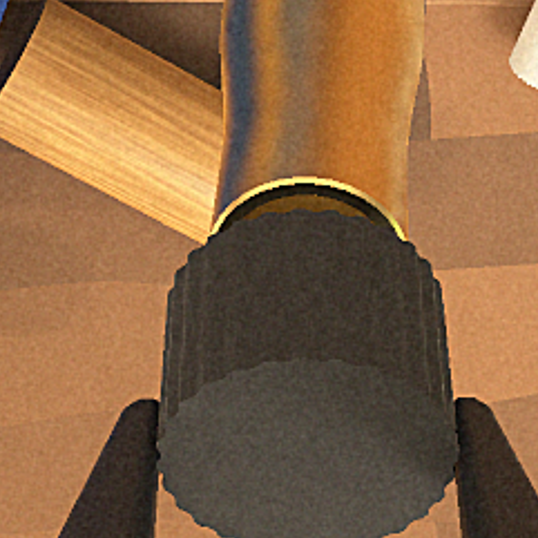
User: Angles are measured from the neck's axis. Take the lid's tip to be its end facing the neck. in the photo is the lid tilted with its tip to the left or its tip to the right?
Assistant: left
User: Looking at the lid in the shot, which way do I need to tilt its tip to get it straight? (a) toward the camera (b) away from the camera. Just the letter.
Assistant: b
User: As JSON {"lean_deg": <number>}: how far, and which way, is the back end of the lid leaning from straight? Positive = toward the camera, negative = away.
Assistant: {"lean_deg": -7}
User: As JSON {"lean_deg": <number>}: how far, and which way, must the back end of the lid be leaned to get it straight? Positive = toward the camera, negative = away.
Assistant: {"lean_deg": 7}
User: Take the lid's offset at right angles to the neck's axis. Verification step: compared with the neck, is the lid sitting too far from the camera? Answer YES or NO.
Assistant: NO
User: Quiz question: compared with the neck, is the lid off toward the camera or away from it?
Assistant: Toward it
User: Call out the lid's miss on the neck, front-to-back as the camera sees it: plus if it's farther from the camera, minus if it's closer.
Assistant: -1 mm
